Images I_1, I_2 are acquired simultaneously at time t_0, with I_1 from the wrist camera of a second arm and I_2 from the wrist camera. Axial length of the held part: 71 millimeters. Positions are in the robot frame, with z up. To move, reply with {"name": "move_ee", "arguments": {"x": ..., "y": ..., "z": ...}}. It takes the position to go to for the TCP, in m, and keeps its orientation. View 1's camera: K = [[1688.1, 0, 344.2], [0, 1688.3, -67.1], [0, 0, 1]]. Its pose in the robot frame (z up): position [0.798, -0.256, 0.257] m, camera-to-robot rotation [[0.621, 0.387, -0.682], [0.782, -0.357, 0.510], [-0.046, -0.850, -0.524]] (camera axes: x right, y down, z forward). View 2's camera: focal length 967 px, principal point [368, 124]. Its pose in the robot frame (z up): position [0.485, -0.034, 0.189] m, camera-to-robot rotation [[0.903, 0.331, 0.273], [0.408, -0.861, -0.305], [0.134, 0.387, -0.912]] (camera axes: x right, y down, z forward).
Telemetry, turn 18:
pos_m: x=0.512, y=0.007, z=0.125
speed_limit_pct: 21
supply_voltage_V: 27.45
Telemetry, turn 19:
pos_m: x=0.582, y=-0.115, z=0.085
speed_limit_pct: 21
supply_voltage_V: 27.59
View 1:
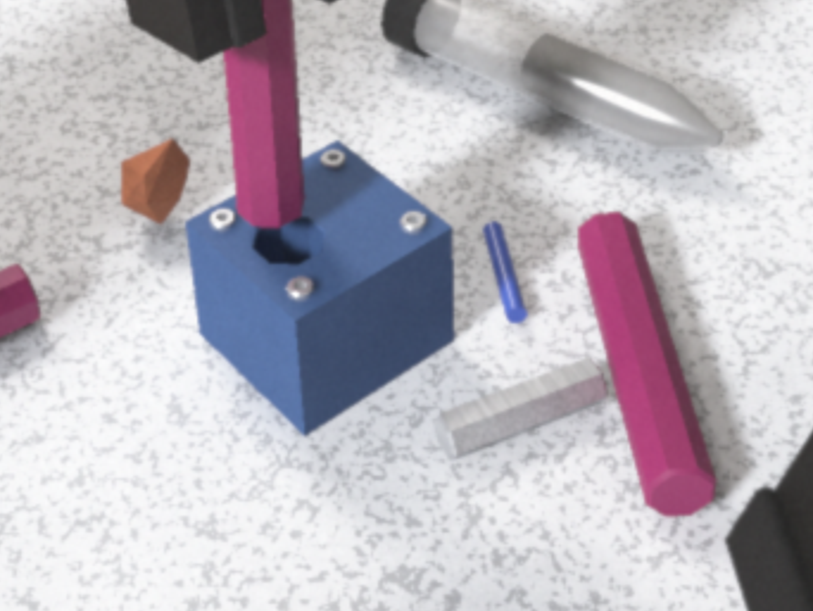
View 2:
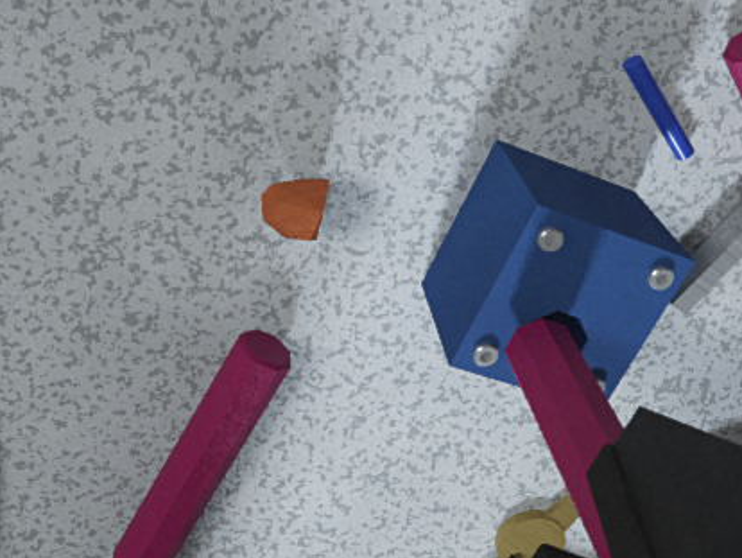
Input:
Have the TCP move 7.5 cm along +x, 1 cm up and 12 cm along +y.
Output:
{"name": "move_ee", "arguments": {"x": 0.657, "y": 0.005, "z": 0.095}}
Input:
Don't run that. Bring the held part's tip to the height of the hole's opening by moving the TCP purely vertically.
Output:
{"name": "move_ee", "arguments": {"x": 0.582, "y": -0.115, "z": 0.081}}
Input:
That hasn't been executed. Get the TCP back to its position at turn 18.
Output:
{"name": "move_ee", "arguments": {"x": 0.512, "y": 0.007, "z": 0.125}}
